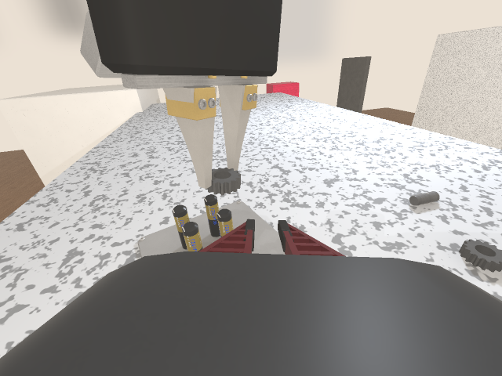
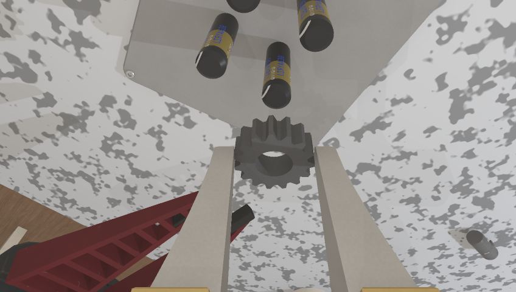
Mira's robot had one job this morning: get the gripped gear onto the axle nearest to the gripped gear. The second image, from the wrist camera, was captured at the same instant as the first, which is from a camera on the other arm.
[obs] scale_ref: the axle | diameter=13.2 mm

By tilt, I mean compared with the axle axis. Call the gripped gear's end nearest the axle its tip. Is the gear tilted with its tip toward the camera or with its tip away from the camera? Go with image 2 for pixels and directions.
It's tilted 4° with its tip toward the camera.

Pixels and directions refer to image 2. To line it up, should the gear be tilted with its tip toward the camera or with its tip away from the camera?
Tilt it 4° with its tip away from the camera.

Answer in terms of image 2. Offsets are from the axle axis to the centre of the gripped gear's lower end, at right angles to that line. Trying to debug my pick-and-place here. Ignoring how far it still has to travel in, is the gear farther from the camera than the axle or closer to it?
Farther

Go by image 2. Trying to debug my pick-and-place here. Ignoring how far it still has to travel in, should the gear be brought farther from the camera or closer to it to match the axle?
Closer
